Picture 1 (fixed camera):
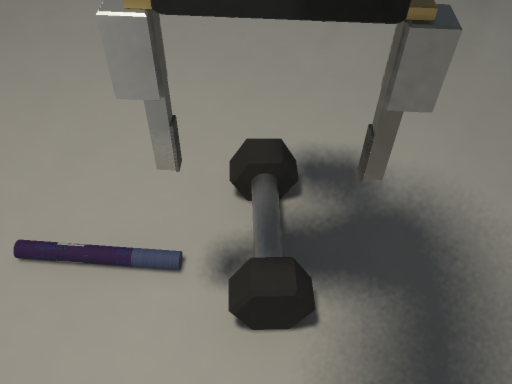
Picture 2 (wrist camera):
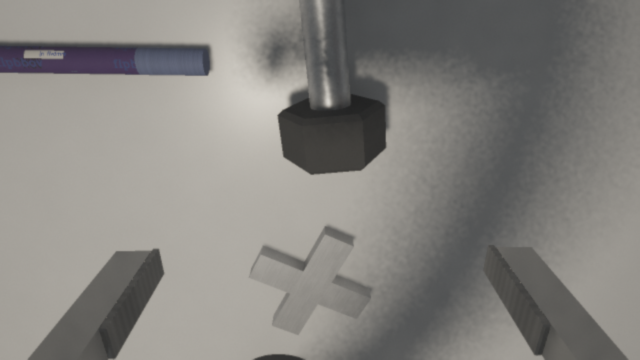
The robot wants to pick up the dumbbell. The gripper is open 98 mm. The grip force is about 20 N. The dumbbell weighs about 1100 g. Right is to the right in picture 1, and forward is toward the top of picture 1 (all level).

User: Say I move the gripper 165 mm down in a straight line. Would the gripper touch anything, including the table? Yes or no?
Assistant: Yes
